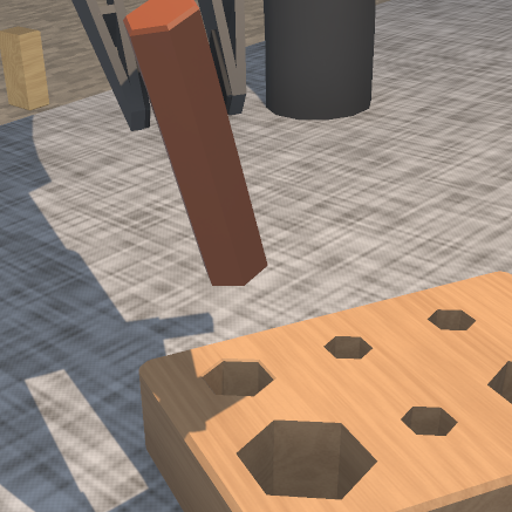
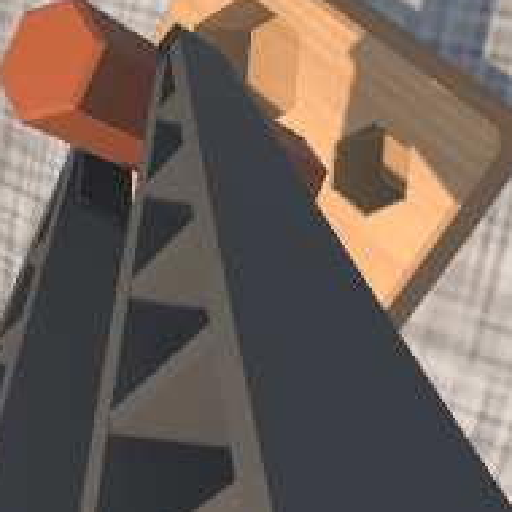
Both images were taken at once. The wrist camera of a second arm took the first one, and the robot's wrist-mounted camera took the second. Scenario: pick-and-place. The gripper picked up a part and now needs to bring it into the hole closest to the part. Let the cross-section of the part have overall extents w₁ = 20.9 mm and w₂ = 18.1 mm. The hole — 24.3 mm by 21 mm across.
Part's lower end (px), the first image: [236, 268]
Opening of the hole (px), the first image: [237, 376]
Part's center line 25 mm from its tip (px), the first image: [217, 204]
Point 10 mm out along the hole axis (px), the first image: [237, 351]
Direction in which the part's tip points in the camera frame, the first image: [0.30, 0.67, 0.68]
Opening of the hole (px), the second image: [369, 169]
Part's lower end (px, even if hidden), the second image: [286, 181]
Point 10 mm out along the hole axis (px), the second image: [351, 173]
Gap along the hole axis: 41.2 mm
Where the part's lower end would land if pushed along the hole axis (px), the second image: [366, 167]
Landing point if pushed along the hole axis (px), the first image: [238, 378]
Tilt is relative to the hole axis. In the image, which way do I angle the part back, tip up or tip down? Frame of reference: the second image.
Tip up
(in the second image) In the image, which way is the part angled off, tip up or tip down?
Tip down
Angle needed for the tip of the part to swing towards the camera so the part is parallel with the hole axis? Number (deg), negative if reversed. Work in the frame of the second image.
8
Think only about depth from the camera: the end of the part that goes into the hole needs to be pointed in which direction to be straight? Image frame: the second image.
Toward the camera
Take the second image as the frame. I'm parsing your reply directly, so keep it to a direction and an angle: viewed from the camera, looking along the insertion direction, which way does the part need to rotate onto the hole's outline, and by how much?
counterclockwise 11°
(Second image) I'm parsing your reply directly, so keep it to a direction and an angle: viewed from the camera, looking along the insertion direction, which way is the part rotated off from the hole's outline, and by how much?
clockwise 11°
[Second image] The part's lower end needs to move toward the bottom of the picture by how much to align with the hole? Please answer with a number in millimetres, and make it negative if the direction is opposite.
0.8
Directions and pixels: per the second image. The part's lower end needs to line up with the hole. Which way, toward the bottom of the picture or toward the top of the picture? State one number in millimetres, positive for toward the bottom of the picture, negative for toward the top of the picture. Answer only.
0.8
